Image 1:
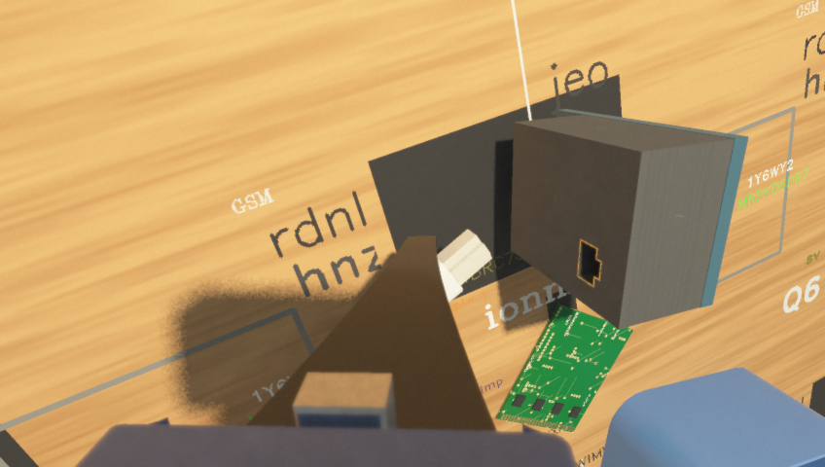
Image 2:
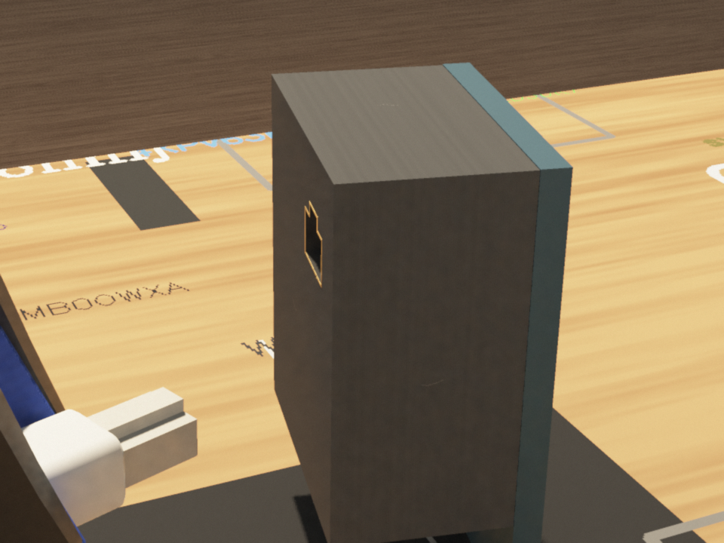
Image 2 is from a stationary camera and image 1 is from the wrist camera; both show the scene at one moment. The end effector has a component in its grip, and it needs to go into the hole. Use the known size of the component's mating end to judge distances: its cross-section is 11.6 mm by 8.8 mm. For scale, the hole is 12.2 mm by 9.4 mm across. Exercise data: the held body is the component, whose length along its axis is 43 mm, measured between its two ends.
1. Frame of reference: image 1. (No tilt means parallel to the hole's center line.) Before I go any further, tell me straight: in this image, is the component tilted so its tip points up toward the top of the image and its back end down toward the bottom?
Yes
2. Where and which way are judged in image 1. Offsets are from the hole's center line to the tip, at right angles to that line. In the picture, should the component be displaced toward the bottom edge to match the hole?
Yes
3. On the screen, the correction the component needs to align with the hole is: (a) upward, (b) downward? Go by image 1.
(b) downward
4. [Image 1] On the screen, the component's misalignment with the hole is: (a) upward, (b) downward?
(a) upward
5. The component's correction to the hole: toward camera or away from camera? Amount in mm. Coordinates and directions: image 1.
Toward camera, 25.4 mm.
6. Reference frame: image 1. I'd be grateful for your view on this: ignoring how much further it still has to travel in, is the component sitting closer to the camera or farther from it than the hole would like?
farther
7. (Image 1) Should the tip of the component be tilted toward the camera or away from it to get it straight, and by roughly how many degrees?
Away from the camera, 15°
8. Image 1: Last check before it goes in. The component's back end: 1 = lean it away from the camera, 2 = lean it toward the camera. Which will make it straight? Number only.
2
